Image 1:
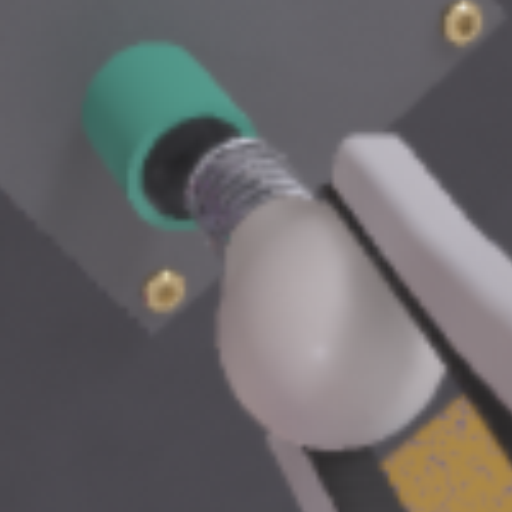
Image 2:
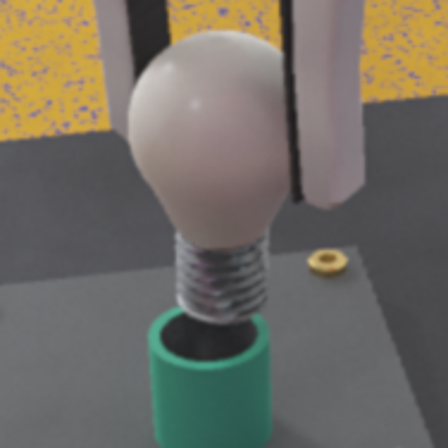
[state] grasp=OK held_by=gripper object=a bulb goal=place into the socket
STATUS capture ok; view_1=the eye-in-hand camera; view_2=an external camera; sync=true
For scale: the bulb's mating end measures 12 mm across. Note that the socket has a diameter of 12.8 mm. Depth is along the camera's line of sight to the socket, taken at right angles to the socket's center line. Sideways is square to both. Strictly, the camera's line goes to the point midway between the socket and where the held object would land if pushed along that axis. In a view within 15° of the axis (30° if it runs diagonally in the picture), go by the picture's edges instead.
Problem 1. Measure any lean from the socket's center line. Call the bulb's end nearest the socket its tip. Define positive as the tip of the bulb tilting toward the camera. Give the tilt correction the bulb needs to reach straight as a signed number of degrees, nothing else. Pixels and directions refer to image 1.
-2
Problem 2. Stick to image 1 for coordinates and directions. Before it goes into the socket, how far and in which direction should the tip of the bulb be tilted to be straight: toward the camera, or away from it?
2° away from the camera
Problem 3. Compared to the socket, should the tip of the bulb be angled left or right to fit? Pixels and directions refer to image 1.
Left.
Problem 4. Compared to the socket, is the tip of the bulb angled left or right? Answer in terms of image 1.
Right.
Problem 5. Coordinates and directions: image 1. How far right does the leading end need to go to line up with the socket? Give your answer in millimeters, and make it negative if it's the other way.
-2.5
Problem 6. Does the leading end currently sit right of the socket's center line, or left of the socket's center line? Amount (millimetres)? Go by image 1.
2.5 mm right
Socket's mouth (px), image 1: (194,168)
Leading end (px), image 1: (233,182)
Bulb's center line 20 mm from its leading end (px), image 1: (309,291)
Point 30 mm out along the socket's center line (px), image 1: (311,324)
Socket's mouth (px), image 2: (208,334)
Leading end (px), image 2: (222,300)
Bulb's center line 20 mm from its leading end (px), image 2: (221,167)
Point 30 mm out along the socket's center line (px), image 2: (198,130)
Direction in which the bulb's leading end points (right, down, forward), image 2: [0.00, 0.79, 0.61]
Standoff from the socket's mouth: 3.5 mm
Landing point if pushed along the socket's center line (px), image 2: (223,322)
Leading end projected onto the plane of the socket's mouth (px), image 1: (221,166)
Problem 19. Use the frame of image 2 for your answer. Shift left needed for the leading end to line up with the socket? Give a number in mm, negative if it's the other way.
1.9
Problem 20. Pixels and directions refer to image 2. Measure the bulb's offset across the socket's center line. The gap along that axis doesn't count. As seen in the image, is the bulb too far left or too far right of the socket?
Too far right
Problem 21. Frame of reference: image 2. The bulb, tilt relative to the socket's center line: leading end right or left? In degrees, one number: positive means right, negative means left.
-2
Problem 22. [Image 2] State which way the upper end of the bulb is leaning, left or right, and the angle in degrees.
Right, 2 degrees
